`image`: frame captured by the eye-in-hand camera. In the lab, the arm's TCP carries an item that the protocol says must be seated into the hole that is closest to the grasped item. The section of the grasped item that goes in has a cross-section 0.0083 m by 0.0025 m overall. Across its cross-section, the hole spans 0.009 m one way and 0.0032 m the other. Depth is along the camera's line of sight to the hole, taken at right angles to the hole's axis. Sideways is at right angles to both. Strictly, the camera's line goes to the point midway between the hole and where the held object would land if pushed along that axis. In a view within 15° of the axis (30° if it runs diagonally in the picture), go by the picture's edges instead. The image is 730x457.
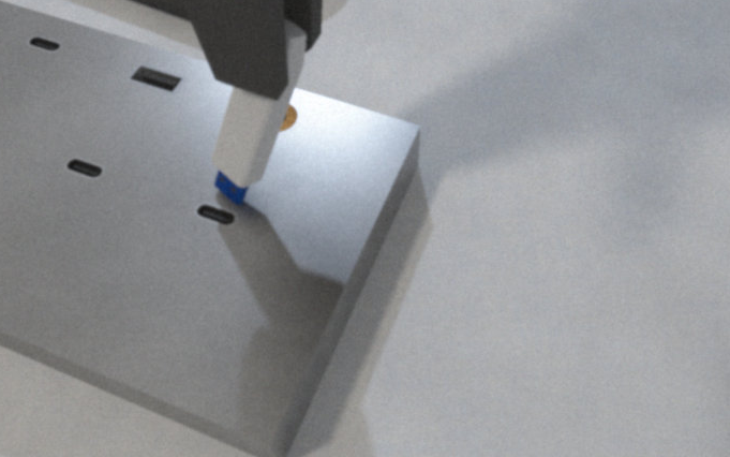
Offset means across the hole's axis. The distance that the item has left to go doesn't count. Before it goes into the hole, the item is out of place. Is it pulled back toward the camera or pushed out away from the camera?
Pushed out
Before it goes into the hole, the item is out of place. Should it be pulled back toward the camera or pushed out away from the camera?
Pulled back
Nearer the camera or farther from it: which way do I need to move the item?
Nearer the camera.
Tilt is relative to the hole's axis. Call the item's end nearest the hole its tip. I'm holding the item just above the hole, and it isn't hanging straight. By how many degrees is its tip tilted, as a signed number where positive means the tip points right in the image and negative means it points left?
-27°
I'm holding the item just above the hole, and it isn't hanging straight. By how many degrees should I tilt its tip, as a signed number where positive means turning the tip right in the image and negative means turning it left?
27°
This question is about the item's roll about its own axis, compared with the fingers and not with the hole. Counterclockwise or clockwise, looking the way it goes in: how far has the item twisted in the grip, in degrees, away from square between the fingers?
clockwise, 22 degrees
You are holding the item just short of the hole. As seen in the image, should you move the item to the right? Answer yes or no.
No
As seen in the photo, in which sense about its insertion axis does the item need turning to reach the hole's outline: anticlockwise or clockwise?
anticlockwise
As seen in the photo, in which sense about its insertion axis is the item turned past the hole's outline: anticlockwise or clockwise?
clockwise
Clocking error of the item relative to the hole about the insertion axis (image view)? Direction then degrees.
CW 18 deg
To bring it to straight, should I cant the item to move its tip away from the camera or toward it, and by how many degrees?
Tip away from the camera, 6°
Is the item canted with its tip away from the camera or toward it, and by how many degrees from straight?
Tip toward the camera, 6°
